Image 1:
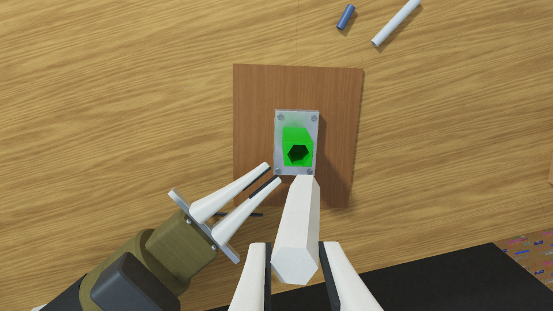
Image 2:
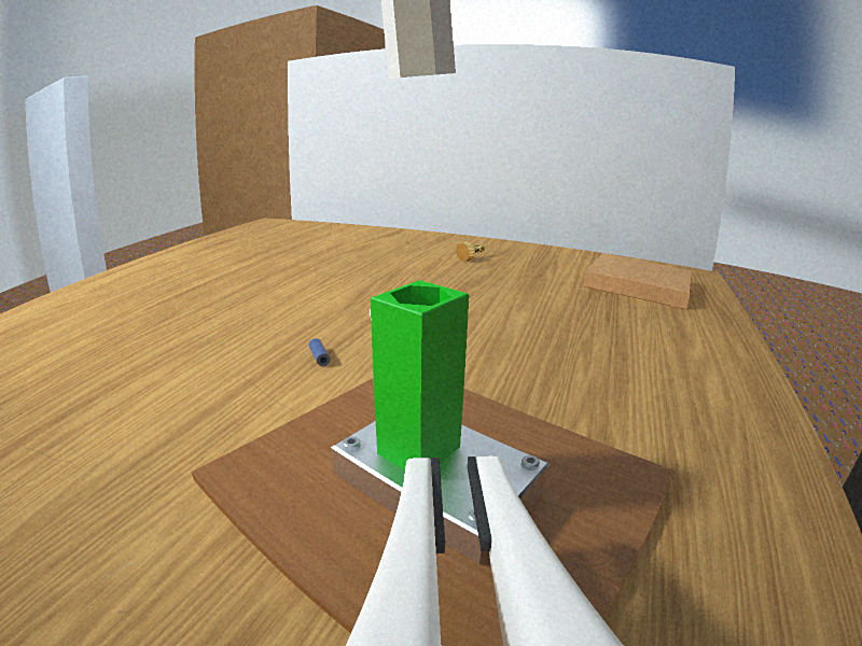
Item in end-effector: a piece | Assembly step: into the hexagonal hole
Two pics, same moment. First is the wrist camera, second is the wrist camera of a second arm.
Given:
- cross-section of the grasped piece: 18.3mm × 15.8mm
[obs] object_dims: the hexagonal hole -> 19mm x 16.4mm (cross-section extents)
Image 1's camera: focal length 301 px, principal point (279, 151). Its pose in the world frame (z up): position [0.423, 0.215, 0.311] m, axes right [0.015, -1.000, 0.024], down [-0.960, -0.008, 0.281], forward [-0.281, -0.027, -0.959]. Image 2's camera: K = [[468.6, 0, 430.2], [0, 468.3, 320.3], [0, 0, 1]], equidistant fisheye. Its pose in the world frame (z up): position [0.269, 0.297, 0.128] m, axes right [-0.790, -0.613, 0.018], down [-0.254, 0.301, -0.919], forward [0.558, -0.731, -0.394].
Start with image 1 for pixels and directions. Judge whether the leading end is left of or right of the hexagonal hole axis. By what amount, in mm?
1.9 mm left
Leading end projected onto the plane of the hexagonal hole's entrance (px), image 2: (419, 297)
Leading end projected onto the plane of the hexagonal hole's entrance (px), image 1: (296, 155)
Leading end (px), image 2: (422, 75)
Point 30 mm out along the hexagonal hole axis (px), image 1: (302, 167)
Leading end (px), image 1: (305, 187)
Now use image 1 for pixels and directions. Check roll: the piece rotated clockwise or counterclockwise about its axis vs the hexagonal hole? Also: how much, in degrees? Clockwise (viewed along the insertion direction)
2° counterclockwise
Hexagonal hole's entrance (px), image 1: (298, 154)
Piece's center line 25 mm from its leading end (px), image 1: (302, 205)
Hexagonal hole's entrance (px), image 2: (420, 295)
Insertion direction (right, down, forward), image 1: [-0.02, -0.28, 0.96]
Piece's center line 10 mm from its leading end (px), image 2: (418, 40)
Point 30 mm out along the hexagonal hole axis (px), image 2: (421, 196)
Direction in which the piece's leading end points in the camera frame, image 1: [0.14, -0.28, 0.95]
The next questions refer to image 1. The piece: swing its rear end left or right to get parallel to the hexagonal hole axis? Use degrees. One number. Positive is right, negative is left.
9
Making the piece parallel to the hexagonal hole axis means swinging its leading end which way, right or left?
Left
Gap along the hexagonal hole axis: 64.2 mm
